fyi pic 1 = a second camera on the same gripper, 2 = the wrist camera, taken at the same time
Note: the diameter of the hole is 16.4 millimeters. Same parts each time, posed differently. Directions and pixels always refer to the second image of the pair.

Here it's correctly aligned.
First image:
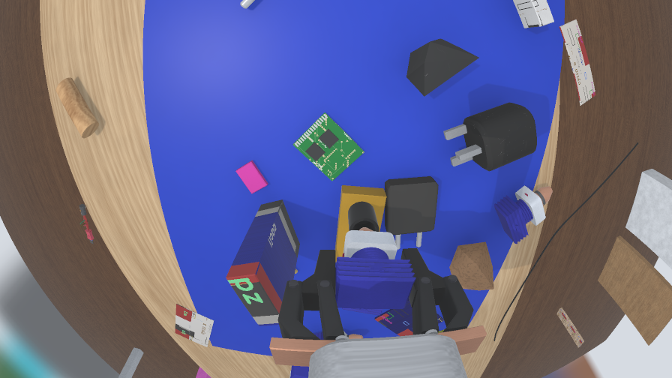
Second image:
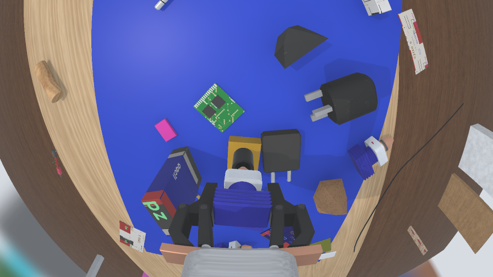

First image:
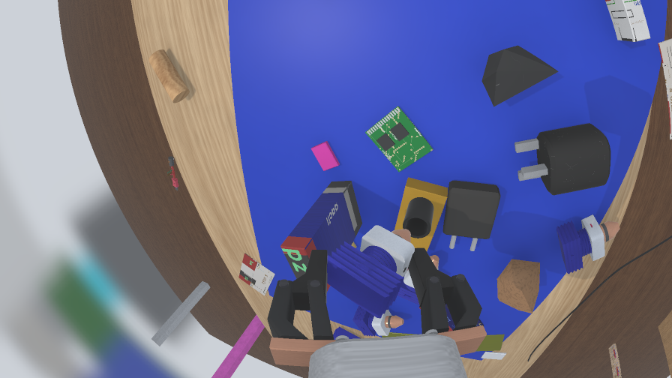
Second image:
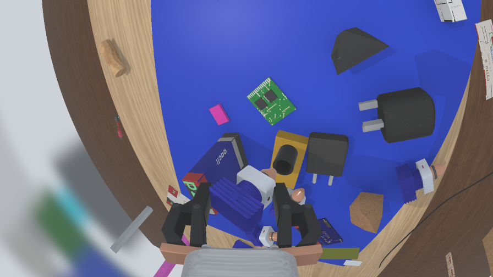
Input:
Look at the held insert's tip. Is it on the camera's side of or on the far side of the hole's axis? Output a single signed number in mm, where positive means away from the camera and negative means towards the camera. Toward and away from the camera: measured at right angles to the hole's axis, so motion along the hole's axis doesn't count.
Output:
-1.9
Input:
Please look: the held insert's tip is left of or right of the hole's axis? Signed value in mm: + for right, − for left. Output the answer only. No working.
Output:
-6.4
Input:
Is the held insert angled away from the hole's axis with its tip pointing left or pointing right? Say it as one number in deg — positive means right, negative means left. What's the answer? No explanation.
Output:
18
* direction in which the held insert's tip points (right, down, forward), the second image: [0.65, -0.40, 0.65]

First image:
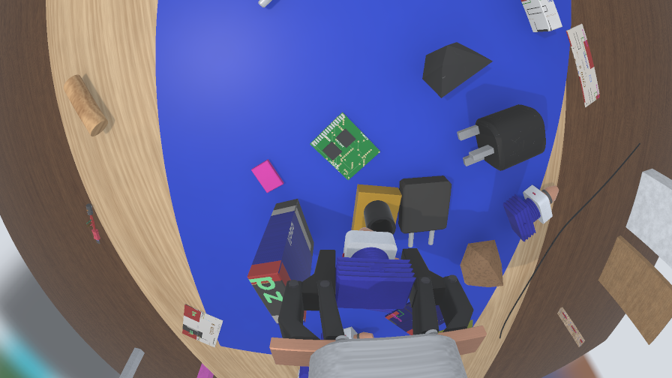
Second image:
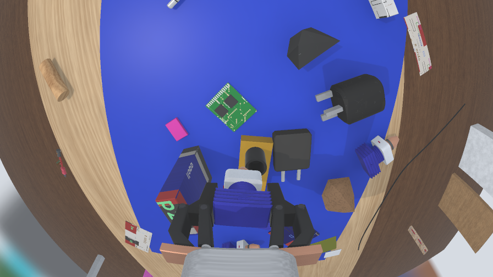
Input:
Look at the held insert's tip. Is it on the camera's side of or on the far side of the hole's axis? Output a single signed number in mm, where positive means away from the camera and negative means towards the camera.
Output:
-0.6
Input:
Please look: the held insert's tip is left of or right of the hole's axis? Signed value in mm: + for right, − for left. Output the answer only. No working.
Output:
-12.3
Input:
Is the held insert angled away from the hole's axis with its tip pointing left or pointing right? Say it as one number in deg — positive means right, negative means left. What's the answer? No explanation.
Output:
0
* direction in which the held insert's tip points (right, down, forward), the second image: [0.00, -0.42, 0.91]

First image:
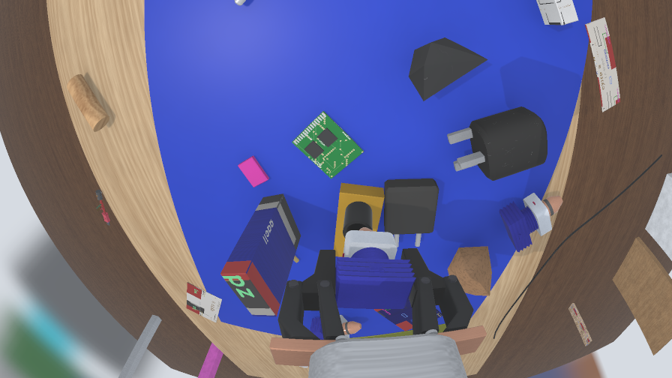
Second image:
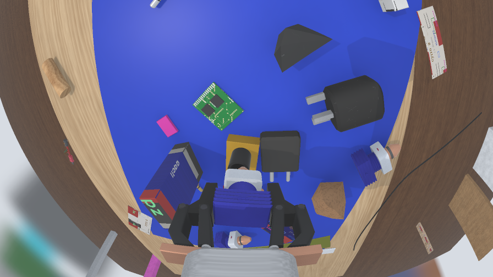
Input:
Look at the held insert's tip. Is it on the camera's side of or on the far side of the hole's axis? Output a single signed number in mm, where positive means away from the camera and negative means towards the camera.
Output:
-2.8
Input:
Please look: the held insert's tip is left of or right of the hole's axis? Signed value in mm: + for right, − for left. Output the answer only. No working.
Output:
4.0
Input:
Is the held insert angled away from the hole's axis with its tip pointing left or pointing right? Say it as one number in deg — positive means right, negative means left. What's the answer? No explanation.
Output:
-5
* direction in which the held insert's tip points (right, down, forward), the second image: [0.00, -0.42, 0.91]

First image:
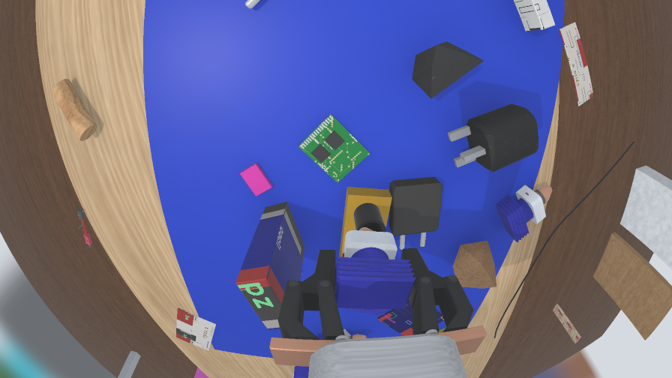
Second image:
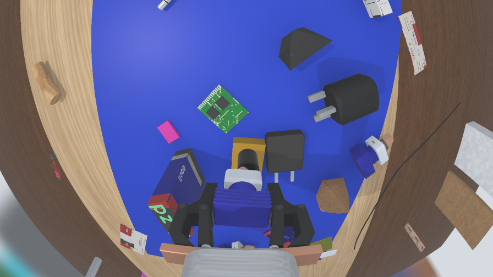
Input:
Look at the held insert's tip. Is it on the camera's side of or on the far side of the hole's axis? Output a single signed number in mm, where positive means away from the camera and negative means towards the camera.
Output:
-1.4
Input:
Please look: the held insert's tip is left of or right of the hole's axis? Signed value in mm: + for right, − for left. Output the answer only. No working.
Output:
-5.1
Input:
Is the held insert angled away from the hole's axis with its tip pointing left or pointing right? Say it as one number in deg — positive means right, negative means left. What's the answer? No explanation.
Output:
1
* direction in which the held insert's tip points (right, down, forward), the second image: [0.00, -0.42, 0.91]

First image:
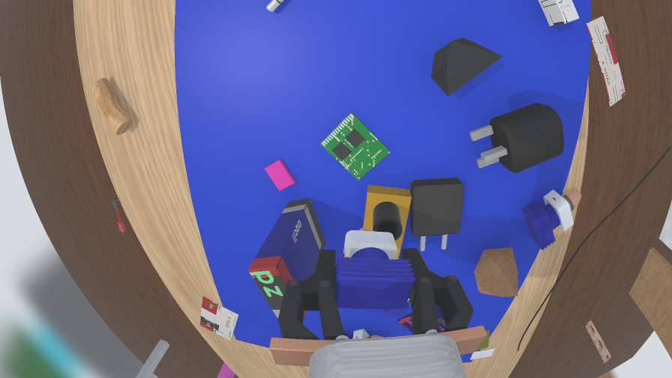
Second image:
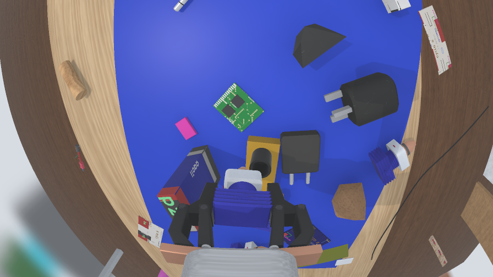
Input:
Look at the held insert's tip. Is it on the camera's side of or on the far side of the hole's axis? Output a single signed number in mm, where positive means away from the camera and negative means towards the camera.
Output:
3.0
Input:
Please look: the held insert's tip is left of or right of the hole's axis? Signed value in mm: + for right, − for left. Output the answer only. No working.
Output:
-15.7
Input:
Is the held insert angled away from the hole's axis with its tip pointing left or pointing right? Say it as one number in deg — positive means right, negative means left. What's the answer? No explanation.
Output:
-7
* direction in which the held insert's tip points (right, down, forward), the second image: [0.00, -0.42, 0.91]
